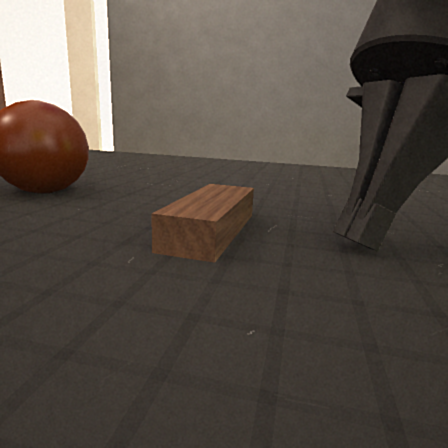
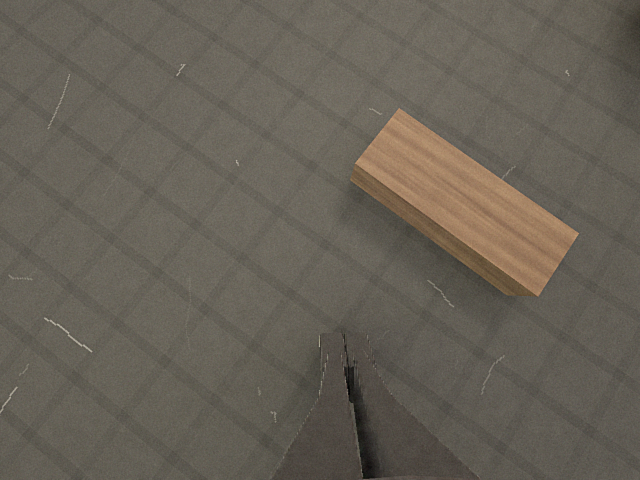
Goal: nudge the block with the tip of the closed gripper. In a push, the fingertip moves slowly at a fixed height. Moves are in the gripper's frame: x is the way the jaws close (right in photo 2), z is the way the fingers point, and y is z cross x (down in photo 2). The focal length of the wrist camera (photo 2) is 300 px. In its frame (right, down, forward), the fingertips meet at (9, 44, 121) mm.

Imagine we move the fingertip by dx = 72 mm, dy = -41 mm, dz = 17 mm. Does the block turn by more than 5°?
Yes.
